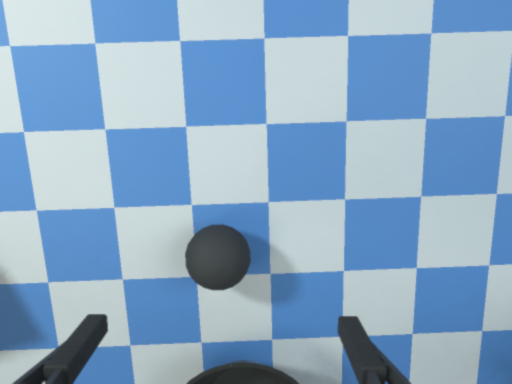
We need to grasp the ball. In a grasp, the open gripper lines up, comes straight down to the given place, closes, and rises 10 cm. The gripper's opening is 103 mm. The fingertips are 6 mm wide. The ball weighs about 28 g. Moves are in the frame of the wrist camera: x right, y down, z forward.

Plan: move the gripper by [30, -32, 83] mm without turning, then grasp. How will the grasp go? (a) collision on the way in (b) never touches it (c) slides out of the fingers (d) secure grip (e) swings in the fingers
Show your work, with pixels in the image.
Open fingertips: [202, 231] and [352, 233]
Their height above the table: 21 mm
Way in: a finger hits the ball at [199, 245].
Answer: a

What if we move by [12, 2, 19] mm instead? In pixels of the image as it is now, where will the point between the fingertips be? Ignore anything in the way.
[250, 313]

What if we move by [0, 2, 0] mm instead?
[223, 328]
